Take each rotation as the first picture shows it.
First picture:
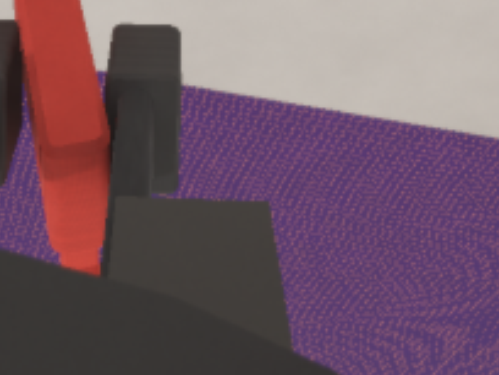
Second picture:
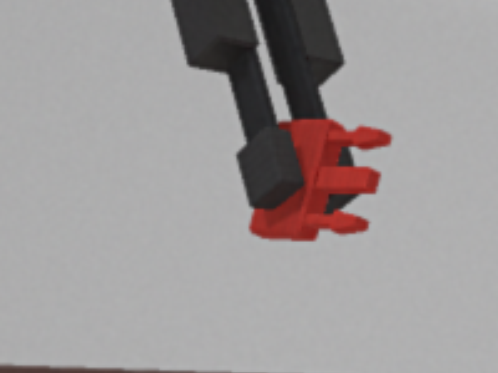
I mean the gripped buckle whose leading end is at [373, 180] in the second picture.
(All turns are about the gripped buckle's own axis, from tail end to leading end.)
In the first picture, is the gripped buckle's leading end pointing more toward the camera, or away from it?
away

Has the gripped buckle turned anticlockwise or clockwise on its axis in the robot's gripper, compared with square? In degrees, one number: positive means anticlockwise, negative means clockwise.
14.1

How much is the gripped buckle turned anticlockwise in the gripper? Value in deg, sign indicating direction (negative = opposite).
14.1

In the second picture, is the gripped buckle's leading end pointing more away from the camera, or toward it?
toward
